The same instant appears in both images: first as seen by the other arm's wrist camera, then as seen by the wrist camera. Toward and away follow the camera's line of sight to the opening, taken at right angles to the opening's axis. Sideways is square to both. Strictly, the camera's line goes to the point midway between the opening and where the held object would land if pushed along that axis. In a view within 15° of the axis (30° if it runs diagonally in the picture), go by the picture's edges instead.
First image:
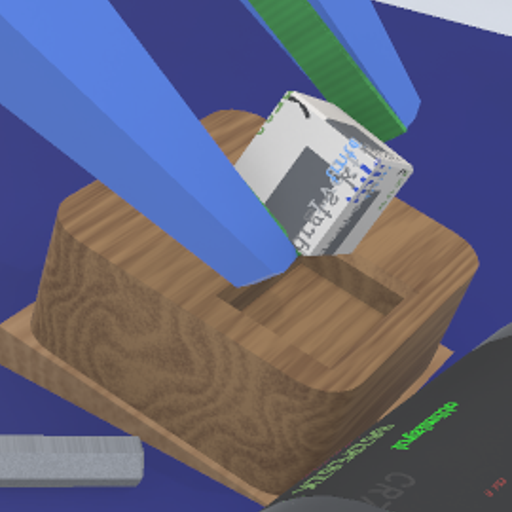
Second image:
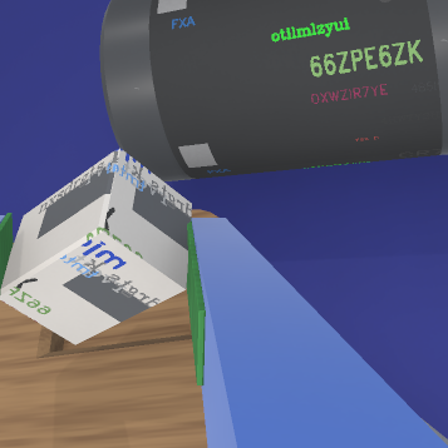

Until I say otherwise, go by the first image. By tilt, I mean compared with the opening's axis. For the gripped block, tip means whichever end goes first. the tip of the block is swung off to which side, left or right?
left
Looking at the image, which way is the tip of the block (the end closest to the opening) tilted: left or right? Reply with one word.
left
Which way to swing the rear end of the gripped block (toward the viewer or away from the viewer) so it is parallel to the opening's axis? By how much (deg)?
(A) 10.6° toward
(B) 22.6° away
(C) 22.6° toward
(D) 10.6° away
C
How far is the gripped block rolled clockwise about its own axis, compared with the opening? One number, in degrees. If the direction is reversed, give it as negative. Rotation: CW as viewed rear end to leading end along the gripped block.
0.0
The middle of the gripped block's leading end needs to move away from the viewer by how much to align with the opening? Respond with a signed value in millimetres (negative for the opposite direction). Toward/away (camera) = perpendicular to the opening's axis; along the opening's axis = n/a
9.1
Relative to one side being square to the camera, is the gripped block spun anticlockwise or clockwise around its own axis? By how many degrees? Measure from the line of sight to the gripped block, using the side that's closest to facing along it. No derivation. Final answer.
Clockwise, 13.3°
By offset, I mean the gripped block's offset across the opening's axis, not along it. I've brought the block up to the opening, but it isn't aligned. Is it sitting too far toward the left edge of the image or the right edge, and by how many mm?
The left edge, 11.0 mm
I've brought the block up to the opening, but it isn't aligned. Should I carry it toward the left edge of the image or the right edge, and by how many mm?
The right edge, 11.0 mm
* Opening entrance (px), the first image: (322, 293)
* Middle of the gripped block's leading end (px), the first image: (287, 223)
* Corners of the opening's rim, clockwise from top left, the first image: (229, 296), (313, 232), (408, 290), (331, 361)
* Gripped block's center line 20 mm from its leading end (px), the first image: (352, 133)
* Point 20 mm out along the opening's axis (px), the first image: (355, 211)
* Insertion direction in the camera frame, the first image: [-0.30, 0.70, 0.65]
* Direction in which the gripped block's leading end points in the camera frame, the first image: [-0.59, 0.75, 0.29]
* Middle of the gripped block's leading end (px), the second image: (136, 275)
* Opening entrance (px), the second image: (117, 290)
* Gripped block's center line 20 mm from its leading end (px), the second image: (59, 223)
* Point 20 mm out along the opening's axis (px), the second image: (81, 245)
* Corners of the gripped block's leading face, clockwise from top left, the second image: (96, 264), (191, 209), (186, 289), (80, 342)
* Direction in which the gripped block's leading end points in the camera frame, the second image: [0.72, 0.60, 0.36]
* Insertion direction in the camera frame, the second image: [0.36, 0.68, 0.64]
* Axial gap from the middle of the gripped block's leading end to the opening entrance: 17.7 mm
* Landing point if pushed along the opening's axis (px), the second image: (165, 315)
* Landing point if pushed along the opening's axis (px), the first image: (259, 297)
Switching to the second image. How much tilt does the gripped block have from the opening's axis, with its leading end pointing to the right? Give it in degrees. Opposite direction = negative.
15.6
